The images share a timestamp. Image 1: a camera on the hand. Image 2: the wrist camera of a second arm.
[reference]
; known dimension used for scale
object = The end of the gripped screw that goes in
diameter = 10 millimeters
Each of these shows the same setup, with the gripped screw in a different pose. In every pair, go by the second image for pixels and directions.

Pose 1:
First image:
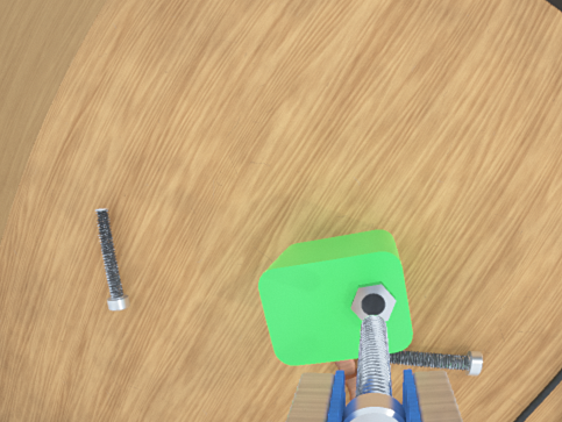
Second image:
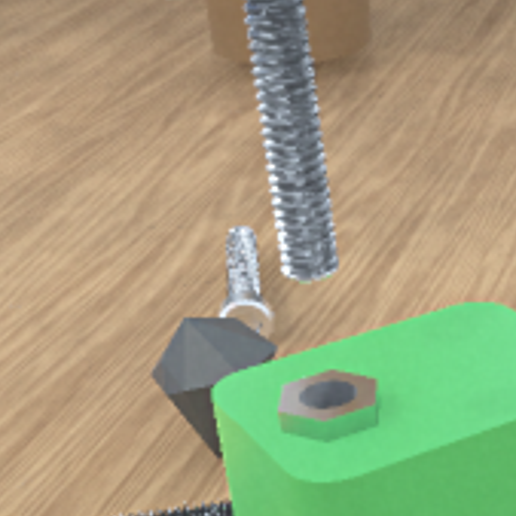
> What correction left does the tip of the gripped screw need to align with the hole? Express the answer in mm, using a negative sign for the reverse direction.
0.0
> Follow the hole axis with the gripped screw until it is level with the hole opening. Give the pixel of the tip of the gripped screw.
(328, 394)
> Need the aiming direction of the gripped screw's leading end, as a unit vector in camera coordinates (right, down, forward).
[0.04, 0.85, 0.53]

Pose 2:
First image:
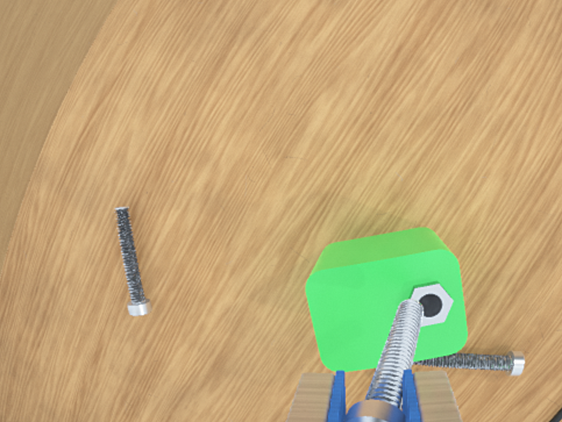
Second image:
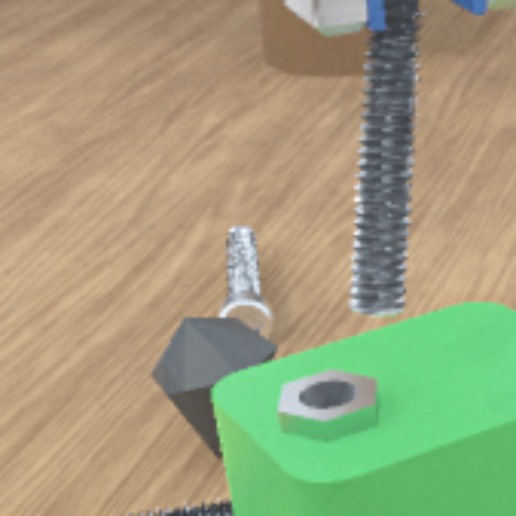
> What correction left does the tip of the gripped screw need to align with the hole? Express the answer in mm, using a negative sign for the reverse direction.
10.3
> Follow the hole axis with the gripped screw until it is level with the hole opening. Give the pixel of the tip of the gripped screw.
(386, 393)
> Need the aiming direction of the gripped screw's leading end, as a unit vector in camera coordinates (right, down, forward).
[-0.10, 0.94, 0.33]

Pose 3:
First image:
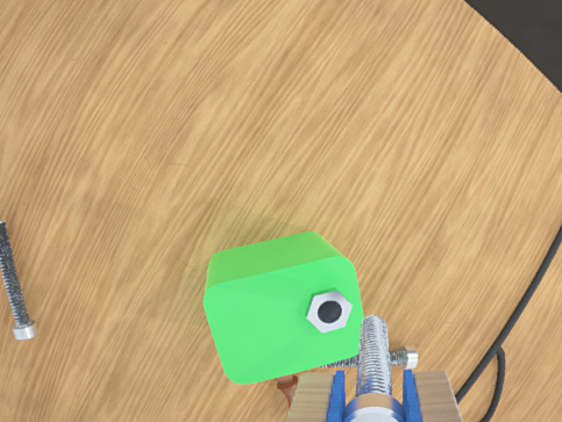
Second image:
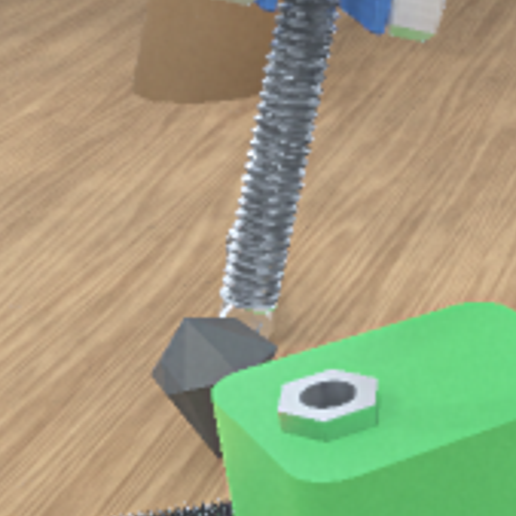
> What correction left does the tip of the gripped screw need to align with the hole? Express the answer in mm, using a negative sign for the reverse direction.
-11.3
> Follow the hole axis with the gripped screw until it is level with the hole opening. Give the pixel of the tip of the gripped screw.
(266, 411)
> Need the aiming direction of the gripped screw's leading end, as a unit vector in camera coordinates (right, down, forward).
[-0.27, 0.87, 0.41]

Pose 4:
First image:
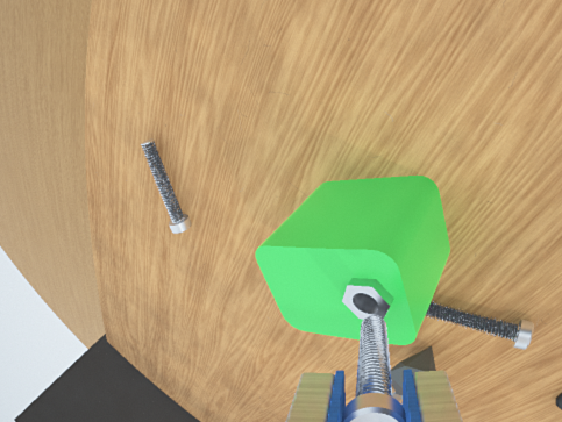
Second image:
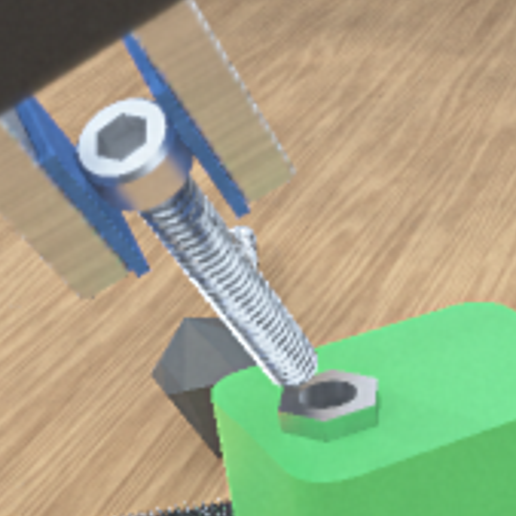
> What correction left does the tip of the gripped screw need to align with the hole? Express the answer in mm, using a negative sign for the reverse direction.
-5.4
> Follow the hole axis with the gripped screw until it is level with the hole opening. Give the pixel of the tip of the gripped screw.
(296, 378)
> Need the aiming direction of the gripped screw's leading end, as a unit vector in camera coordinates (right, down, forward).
[0.22, 0.42, 0.88]

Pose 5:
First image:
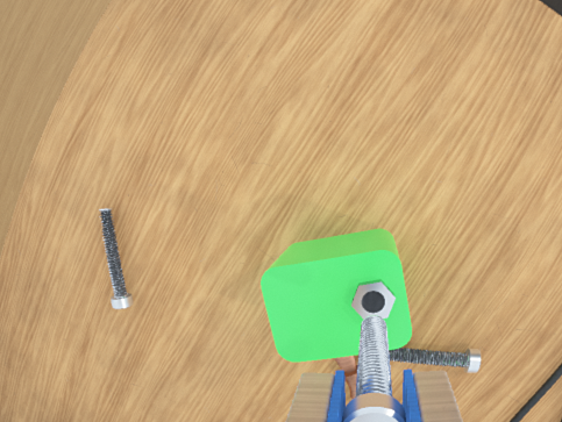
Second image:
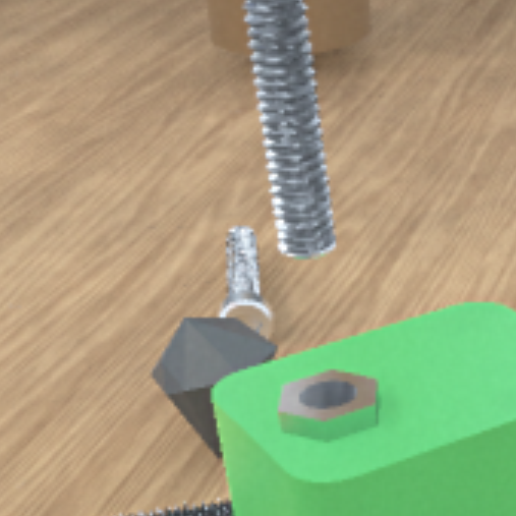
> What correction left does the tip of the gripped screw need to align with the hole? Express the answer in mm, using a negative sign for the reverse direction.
0.0
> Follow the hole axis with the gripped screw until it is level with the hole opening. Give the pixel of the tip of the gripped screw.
(328, 394)
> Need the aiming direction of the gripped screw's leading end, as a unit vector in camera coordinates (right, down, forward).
[0.04, 0.85, 0.53]
